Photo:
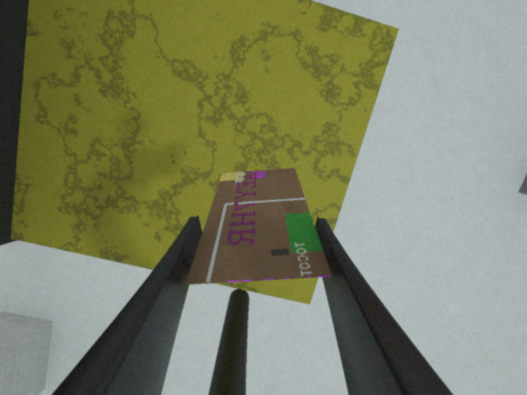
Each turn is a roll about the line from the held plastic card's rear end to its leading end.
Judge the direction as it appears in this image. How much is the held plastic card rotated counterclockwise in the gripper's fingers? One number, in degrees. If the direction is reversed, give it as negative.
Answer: 6
